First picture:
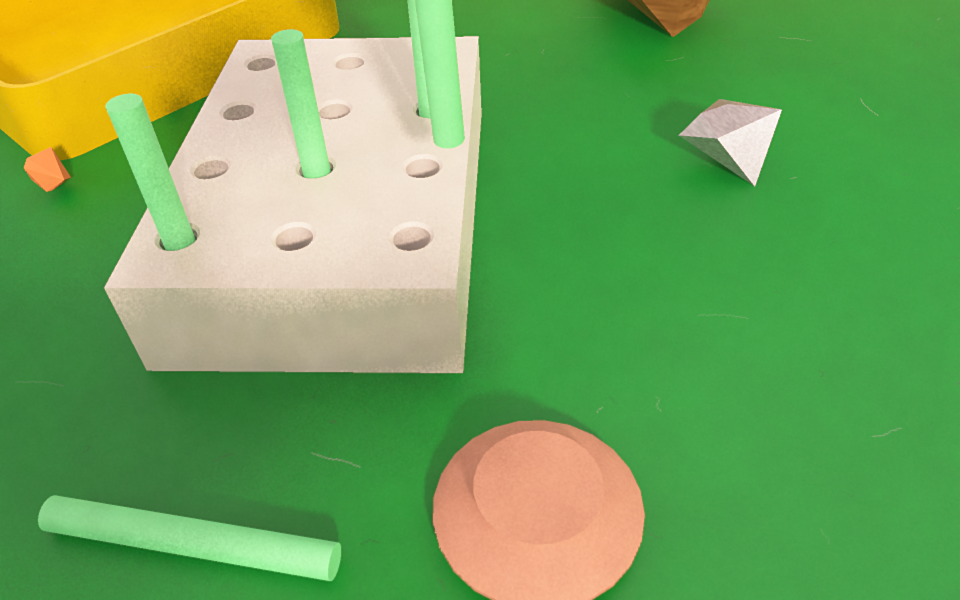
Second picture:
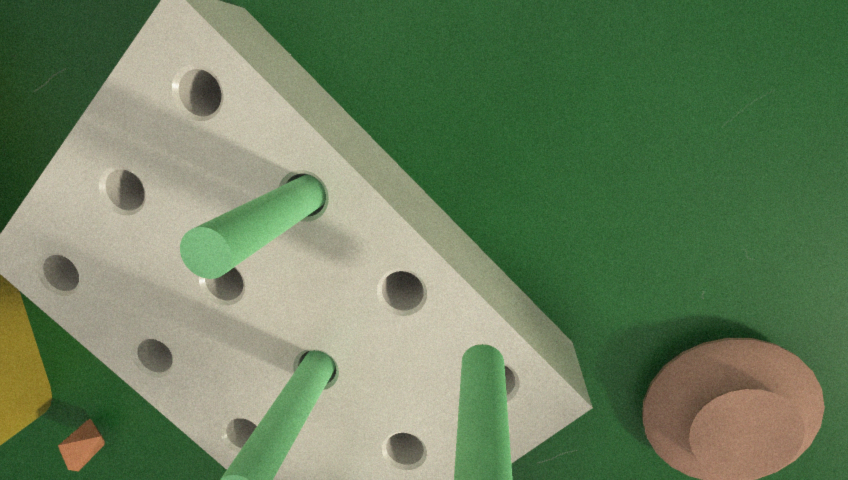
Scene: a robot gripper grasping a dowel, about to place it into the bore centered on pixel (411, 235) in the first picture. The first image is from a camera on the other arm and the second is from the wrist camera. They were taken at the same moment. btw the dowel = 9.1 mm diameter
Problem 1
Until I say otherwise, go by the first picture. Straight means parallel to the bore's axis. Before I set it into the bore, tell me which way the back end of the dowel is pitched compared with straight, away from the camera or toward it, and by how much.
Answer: Toward the camera by 3°

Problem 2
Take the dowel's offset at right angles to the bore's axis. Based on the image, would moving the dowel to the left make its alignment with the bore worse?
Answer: No

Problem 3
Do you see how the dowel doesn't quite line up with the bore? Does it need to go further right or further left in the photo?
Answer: It needs to go further left.

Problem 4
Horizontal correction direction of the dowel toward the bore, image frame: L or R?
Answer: L

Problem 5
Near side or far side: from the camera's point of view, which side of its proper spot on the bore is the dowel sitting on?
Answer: Far side

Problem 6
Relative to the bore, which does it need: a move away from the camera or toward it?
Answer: toward

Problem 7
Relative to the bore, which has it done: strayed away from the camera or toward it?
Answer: away

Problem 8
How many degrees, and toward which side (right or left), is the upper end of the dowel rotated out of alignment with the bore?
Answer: 2° to the left

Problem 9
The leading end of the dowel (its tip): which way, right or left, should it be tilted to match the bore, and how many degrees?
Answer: Left, 2°
